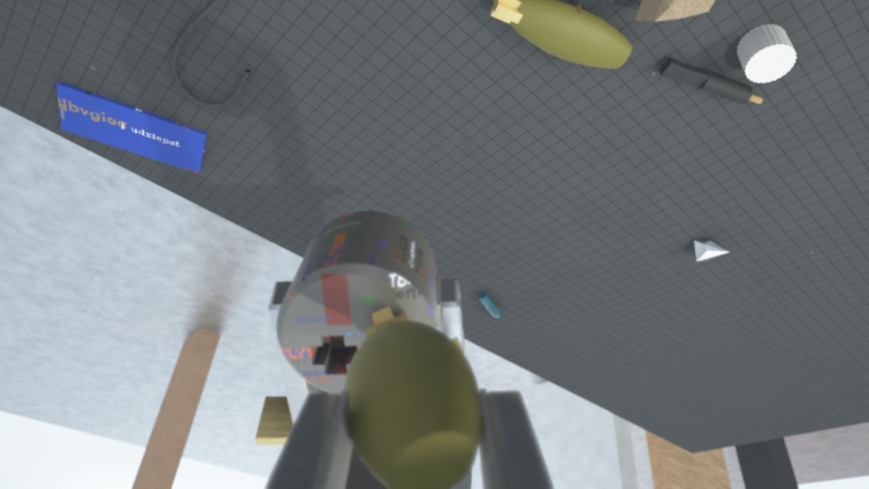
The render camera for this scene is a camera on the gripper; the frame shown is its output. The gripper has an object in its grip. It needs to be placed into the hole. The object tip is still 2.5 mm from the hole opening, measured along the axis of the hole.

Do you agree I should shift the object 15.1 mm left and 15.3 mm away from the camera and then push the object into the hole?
Not yet. Tilt the object's rear end 6 degrees left and 19 degrees away from the camera, pivoting on its tip. Roll it 19 degrees clockwise, as seen from its rear end. Then make that move, and slide it straight in.
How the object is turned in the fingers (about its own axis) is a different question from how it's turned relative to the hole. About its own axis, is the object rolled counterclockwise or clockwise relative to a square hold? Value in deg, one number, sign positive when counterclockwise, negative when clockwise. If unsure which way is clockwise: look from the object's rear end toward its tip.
21
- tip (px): x=388, y=329
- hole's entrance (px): x=334, y=355
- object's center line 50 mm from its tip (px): x=408, y=389
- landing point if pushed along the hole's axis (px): x=389, y=325
